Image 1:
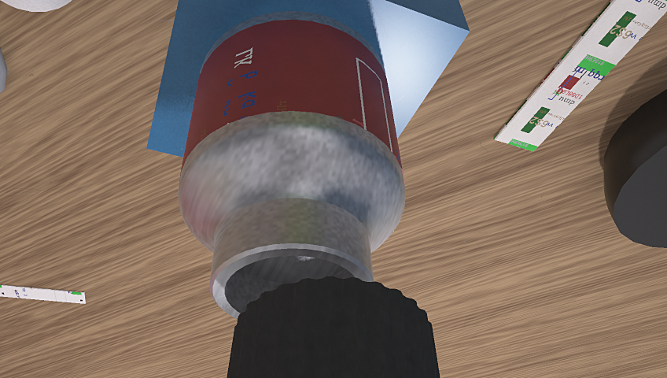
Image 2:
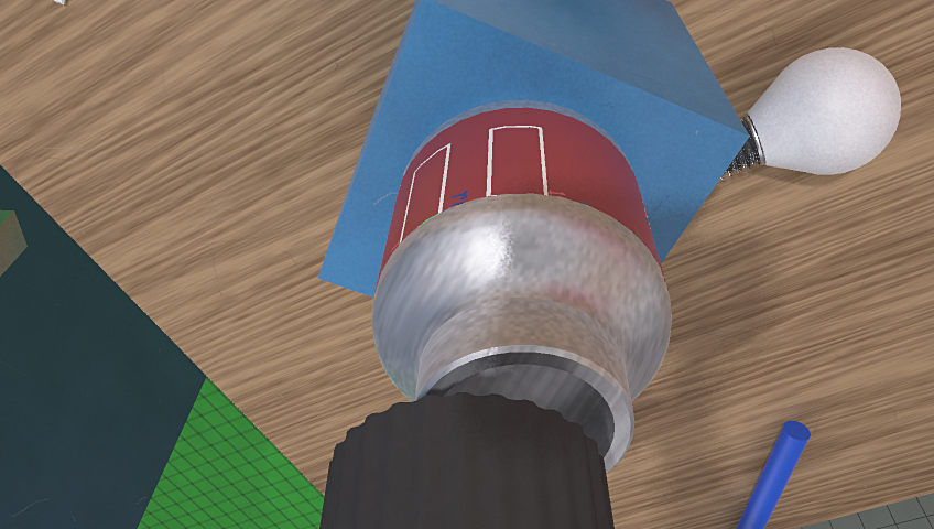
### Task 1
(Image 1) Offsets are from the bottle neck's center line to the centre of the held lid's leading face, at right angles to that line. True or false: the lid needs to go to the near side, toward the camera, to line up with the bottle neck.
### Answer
True
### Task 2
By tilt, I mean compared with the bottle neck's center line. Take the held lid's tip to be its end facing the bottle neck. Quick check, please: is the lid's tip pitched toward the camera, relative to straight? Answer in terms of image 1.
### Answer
No
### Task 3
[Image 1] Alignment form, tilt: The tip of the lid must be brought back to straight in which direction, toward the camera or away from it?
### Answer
The tip must be brought back 7° toward the camera.
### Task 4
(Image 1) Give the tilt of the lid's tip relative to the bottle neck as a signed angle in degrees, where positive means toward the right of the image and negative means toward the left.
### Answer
+3°
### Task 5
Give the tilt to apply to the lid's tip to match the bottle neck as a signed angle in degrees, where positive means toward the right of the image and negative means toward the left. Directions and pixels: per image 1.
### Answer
-3°
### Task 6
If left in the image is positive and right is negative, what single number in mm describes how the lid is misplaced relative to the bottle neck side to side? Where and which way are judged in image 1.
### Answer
-8.1 mm
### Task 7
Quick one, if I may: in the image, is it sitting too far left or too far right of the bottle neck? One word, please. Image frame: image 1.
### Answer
right
